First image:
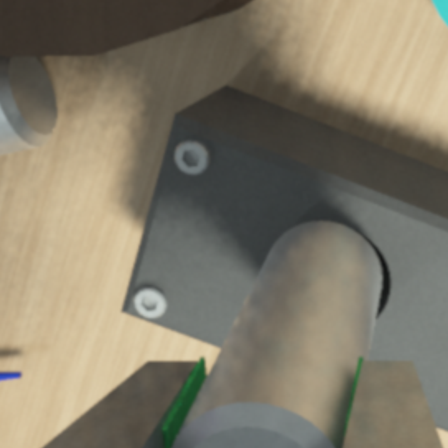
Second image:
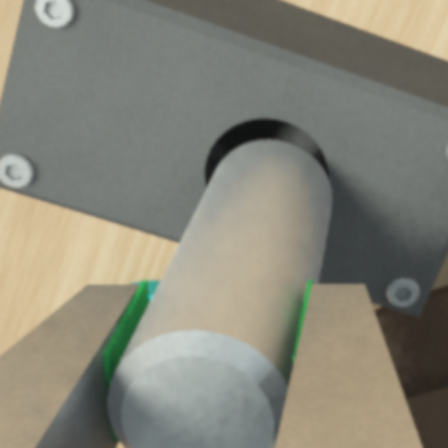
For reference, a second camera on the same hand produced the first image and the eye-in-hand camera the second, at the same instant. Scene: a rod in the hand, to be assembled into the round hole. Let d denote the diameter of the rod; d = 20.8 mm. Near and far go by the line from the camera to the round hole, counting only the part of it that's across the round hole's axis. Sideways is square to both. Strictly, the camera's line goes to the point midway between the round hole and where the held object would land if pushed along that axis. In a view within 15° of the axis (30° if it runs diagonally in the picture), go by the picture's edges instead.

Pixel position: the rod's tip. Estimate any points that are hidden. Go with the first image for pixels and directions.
[324, 272]

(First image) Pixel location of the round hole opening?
[332, 281]

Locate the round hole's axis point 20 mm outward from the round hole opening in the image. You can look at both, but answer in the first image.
[312, 322]

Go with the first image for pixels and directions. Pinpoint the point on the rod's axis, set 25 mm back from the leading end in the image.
[305, 330]

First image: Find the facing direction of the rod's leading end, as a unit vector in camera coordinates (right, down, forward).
[0.00, -0.40, 0.92]

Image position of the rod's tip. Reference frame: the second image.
[272, 193]

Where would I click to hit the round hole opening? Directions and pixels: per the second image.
[267, 176]

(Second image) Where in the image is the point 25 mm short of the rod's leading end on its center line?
[252, 254]

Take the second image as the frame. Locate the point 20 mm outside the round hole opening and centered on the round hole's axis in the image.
[258, 226]

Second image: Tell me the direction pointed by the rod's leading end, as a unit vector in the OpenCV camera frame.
[0.00, -0.40, 0.92]

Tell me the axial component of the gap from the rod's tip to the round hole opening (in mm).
2.0

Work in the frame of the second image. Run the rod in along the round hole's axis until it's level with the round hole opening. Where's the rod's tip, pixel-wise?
[273, 189]

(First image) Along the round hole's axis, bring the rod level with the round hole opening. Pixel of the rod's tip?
[326, 268]

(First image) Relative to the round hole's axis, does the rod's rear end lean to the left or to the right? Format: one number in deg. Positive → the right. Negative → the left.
4

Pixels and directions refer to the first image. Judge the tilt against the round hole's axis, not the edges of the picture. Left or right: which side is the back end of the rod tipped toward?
Right

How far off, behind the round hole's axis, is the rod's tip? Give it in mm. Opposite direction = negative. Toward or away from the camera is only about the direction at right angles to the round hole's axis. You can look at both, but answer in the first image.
-1.6

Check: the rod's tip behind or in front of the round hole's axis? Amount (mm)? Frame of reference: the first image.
1.6 mm in front

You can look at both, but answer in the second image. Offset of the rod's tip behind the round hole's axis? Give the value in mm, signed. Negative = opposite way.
2.1

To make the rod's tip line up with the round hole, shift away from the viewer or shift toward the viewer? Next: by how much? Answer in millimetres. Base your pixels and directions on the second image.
2.1 mm toward
